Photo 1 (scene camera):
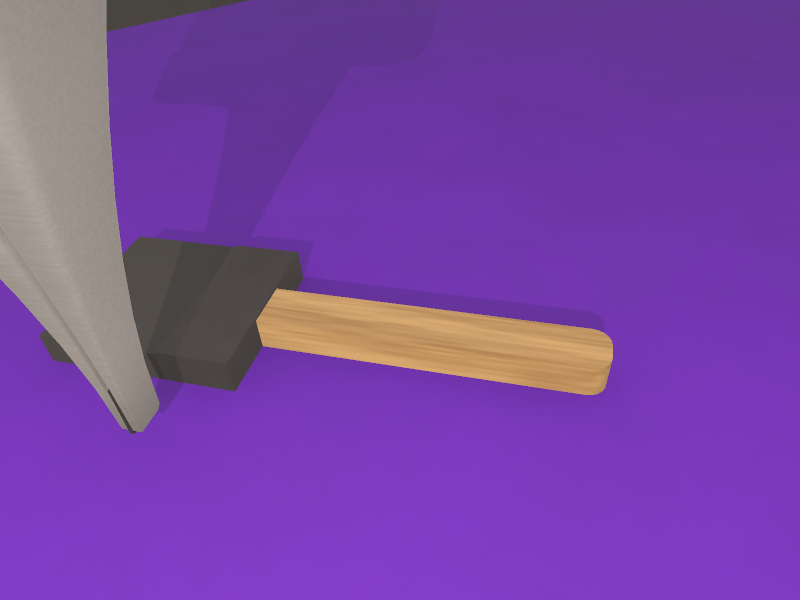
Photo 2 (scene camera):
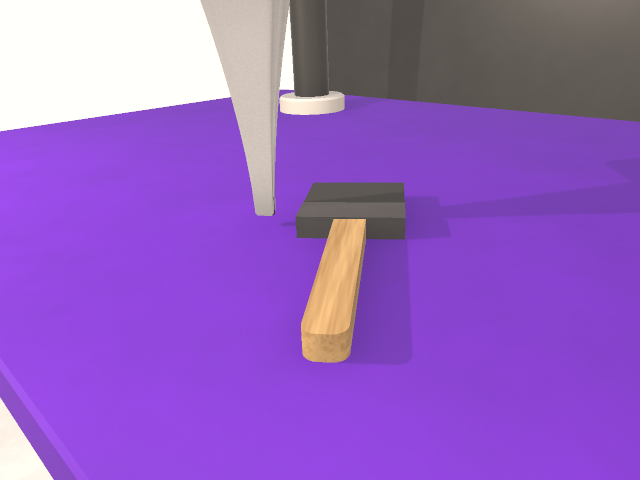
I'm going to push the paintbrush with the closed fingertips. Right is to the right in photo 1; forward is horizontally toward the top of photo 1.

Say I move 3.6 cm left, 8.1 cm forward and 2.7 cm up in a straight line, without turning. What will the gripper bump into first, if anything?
Nothing
